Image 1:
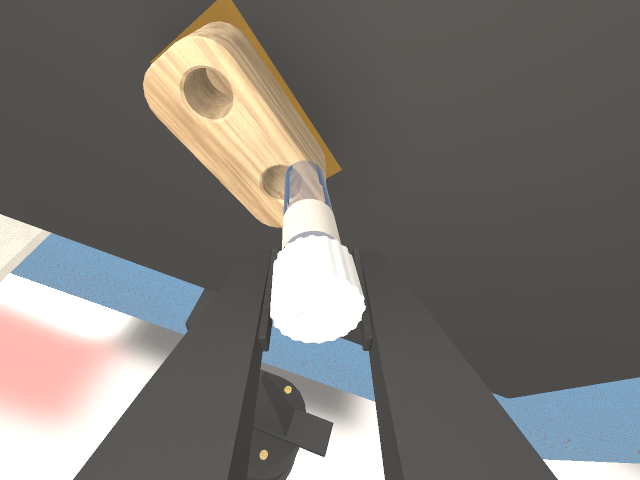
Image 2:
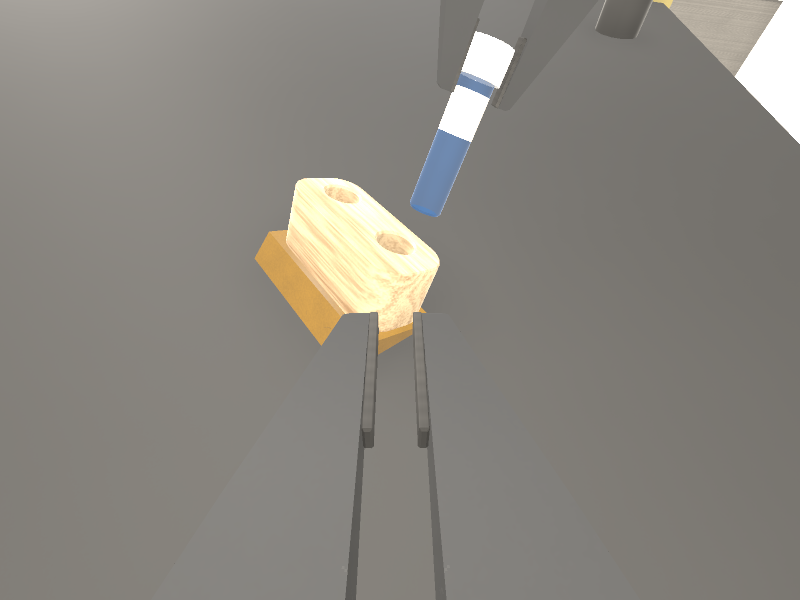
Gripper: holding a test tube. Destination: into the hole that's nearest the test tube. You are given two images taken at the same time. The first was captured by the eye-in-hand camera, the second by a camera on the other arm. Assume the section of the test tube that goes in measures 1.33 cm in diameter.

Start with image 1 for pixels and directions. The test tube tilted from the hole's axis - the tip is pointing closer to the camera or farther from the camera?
farther
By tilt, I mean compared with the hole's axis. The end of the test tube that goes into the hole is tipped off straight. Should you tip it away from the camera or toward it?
toward
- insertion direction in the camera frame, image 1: [-0.01, -0.67, 0.74]
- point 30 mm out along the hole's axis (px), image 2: [422, 170]
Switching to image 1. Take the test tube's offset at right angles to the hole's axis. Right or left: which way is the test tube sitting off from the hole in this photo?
right
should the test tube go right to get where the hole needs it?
no
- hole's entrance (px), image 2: [396, 242]
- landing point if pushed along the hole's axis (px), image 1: [305, 162]
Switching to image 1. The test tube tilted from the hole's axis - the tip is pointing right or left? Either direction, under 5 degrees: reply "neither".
neither
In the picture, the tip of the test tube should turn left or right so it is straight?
right
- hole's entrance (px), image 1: [281, 184]
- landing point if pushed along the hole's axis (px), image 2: [414, 234]
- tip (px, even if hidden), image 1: [304, 178]
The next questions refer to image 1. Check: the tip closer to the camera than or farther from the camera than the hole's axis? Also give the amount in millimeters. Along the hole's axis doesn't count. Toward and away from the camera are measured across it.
11.0 mm closer
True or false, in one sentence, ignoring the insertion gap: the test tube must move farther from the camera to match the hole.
True, it must move farther from the camera.
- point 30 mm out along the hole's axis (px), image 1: [273, 235]
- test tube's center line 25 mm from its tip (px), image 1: [307, 212]
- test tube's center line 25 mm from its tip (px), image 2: [449, 149]
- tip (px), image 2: [424, 210]
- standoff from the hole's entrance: 11.5 mm
